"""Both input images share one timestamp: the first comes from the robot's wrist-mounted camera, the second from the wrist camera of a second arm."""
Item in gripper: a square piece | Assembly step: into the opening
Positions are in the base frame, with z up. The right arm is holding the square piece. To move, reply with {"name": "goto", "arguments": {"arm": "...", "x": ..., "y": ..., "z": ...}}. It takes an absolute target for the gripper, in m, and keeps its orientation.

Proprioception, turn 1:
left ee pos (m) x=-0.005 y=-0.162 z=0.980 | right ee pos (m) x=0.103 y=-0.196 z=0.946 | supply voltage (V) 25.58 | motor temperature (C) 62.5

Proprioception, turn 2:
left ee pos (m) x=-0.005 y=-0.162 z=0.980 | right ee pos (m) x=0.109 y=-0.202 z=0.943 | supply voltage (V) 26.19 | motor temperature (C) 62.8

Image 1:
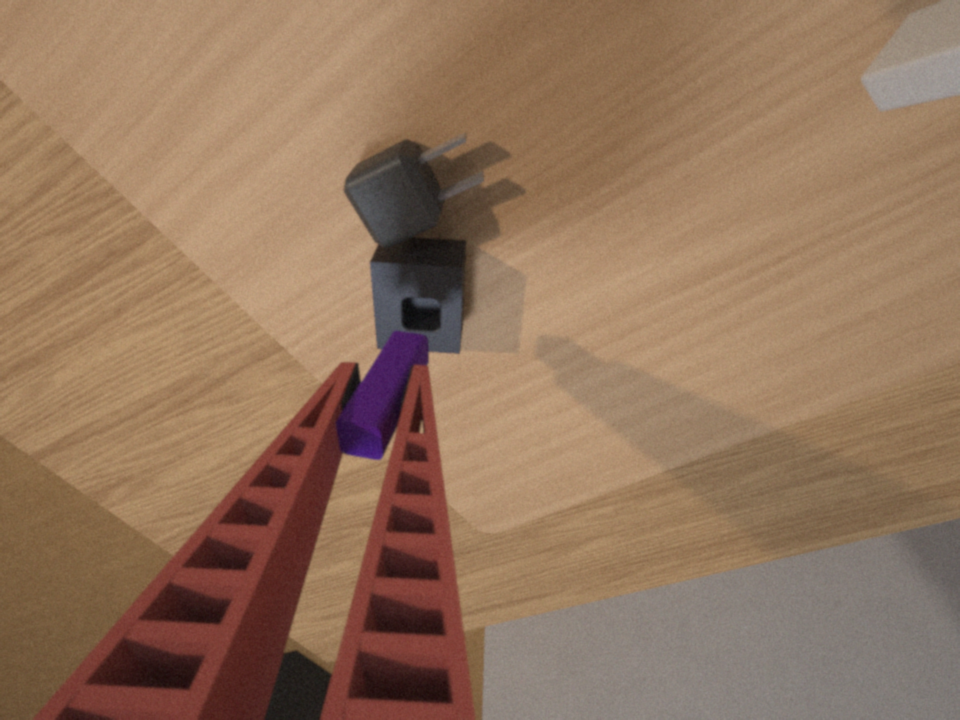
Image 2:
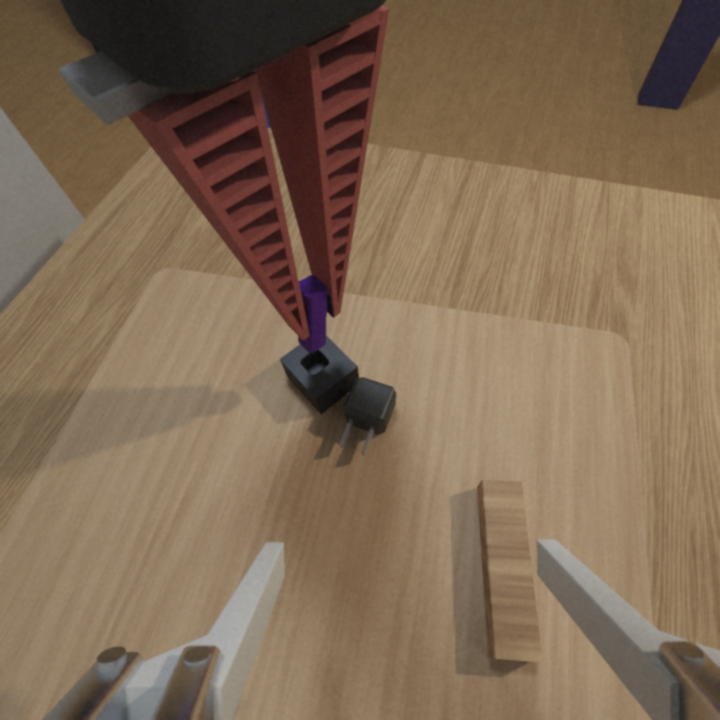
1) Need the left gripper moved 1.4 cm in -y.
{"name": "goto", "arguments": {"arm": "left", "x": -0.005, "y": -0.176, "z": 0.980}}
